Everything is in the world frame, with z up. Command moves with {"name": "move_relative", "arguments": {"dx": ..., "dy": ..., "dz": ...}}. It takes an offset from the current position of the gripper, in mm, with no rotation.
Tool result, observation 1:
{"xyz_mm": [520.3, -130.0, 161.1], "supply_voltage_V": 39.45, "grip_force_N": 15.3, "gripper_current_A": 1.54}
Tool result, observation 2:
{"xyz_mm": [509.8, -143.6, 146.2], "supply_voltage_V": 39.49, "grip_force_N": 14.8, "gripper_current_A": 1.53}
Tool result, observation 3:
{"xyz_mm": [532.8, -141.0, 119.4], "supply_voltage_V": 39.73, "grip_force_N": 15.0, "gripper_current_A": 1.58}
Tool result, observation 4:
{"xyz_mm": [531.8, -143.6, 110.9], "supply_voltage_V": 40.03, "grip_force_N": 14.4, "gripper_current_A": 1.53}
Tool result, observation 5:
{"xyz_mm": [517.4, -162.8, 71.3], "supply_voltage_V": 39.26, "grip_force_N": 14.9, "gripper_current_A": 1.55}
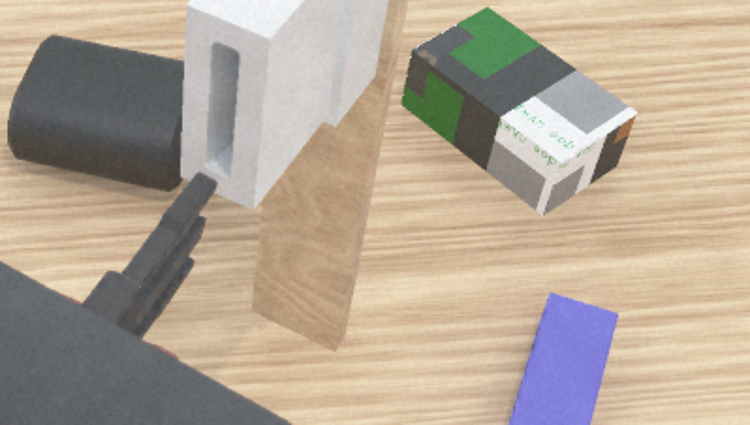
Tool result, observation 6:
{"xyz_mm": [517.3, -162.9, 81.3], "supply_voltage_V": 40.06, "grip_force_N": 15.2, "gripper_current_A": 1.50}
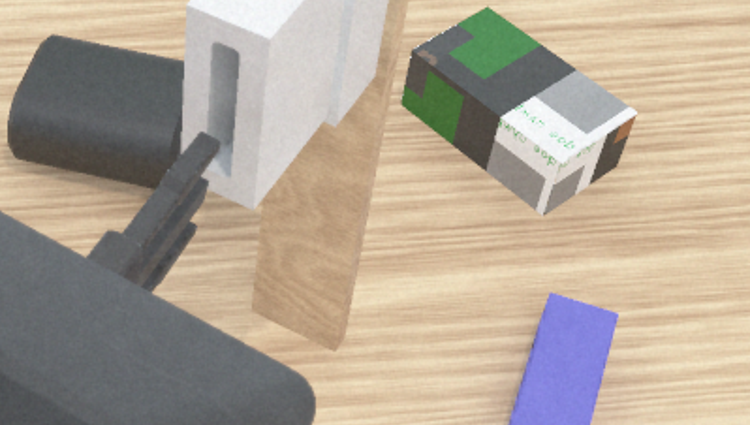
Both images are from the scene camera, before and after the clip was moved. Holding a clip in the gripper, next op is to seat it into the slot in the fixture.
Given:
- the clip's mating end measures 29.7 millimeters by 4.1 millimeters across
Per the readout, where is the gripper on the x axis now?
517.3
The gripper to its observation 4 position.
{"name": "move_relative", "arguments": {"dx": 14.5, "dy": 19.3, "dz": 29.6}}
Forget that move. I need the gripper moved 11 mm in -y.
{"name": "move_relative", "arguments": {"dx": 0.0, "dy": -11.0, "dz": 0.0}}
